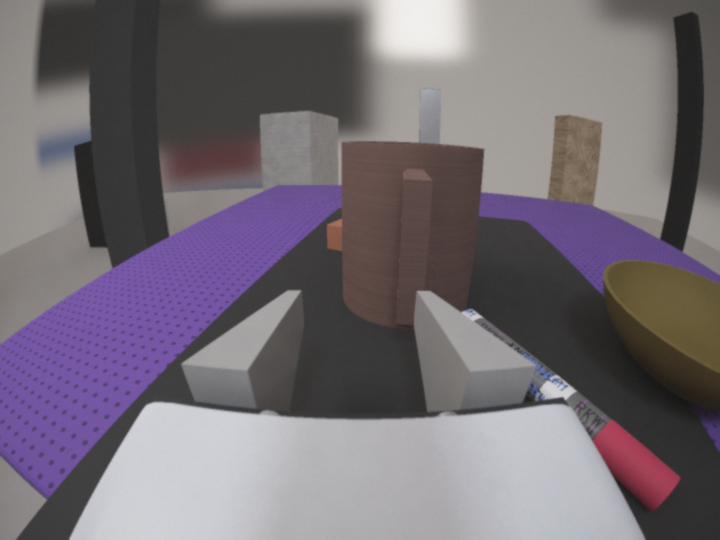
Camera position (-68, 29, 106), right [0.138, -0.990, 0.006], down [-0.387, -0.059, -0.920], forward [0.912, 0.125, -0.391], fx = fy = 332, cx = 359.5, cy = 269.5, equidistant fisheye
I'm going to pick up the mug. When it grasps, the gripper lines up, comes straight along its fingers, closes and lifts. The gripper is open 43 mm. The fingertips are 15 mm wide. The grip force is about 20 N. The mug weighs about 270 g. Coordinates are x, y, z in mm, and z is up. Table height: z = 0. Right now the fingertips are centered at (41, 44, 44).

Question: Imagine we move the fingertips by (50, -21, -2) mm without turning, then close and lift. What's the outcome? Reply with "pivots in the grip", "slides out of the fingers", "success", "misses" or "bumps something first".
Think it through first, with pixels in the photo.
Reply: Open fingertips: (372, 266) and (453, 266)
Their height above the table: 42 mm
Way in: clear.
The fingers overlap it by 23 mm from their tips.
Width at the pads: 11 mm
Once gripped, the pads press on it head-on.
Weight: about 270 g
Center of mass: (409, 237)
The pads can hold that.
Answer: success

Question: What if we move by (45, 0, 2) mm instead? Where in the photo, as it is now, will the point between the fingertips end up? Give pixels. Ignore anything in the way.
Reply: (371, 259)

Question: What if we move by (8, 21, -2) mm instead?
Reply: (312, 298)

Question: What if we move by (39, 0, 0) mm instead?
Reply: (370, 268)

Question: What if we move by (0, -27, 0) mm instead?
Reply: (429, 312)

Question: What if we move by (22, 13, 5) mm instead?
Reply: (336, 271)

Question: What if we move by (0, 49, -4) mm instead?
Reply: (243, 306)

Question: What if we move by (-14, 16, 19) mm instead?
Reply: (303, 272)
